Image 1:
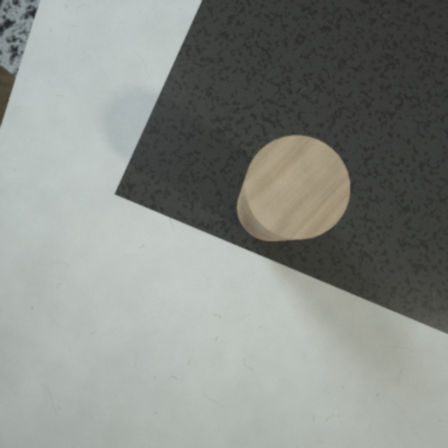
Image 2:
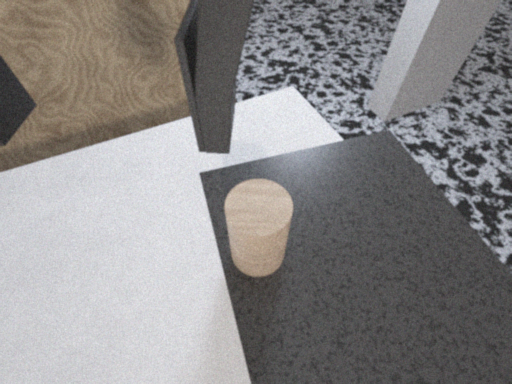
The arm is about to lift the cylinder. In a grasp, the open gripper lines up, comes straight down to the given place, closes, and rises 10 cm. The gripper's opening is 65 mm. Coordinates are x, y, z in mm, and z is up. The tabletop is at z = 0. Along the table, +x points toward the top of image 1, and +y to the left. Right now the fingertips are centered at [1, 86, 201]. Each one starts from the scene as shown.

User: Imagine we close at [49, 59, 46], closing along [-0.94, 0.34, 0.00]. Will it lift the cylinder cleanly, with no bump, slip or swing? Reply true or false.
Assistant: false

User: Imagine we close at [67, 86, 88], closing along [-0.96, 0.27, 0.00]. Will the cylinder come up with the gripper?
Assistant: No

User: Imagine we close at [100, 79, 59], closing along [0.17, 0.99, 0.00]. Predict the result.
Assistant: It slips out as the fingers close.

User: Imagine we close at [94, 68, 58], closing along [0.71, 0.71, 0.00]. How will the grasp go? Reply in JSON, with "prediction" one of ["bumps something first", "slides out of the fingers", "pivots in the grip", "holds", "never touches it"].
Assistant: {"prediction": "slides out of the fingers"}

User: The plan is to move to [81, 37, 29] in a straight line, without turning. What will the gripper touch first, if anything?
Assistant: The cylinder

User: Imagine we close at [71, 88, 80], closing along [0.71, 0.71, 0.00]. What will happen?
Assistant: It's held firmly, and lifts cleanly.

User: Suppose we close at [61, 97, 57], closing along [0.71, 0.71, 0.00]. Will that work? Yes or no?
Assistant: Yes

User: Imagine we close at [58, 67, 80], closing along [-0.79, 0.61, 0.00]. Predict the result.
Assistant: It slips out of the fingers as they lift.

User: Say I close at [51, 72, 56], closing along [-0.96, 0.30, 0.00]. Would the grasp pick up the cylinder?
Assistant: No.

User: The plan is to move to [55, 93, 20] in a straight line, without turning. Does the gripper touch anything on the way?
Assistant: Yes

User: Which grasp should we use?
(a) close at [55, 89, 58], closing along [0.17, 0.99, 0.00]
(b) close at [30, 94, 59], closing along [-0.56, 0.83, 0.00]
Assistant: (a)
